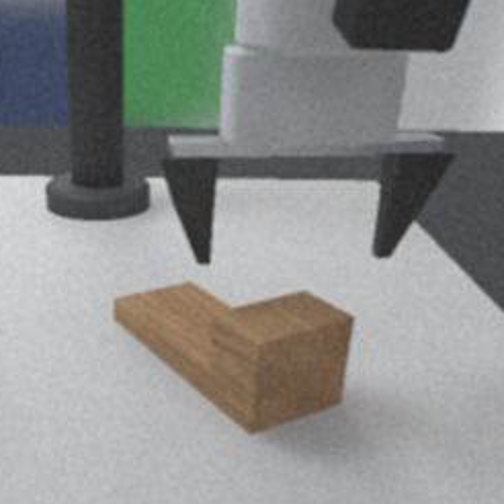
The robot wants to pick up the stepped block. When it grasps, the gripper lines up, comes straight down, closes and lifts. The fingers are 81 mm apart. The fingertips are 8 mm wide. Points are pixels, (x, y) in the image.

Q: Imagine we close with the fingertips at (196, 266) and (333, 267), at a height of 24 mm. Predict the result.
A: The fingers miss it, and close on air.
